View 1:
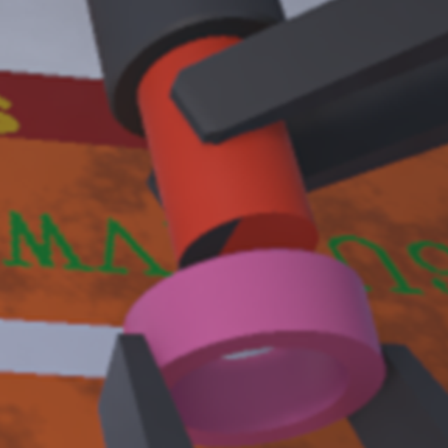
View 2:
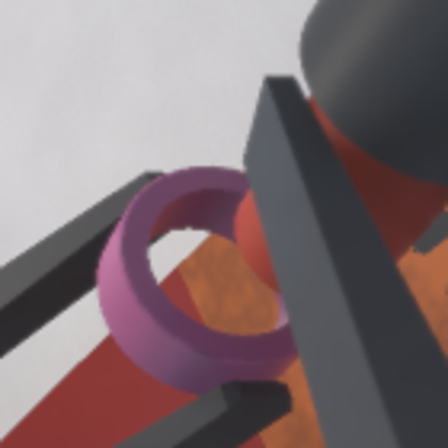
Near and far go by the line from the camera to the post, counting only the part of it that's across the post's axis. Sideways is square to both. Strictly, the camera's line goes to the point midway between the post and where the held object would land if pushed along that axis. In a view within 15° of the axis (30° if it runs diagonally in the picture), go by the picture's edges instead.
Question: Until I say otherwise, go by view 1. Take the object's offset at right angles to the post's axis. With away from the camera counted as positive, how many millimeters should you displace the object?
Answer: 5.3 mm

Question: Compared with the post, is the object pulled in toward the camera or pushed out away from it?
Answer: Pulled in

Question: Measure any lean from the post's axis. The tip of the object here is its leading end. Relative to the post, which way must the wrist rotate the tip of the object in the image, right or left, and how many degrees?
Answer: Left, 3 degrees

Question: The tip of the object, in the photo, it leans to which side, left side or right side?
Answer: right

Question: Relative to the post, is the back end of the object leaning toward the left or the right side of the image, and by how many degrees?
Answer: Toward the left side, 3 degrees

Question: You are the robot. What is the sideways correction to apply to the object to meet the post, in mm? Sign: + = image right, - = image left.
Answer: +2.5 mm

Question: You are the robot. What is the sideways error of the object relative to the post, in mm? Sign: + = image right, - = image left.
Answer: -2.5 mm
